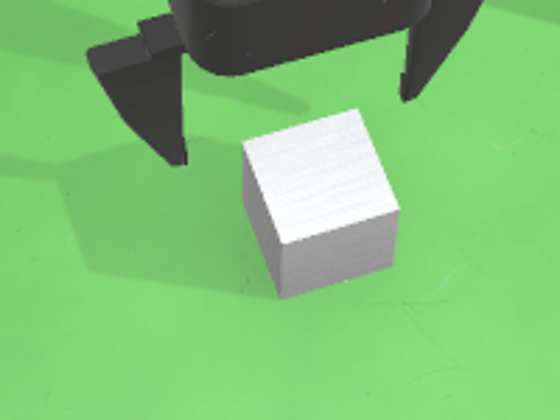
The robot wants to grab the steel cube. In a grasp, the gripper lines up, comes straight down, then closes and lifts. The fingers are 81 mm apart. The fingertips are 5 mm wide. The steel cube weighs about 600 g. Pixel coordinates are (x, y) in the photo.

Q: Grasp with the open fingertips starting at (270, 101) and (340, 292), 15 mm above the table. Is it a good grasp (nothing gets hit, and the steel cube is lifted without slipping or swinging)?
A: Yes.
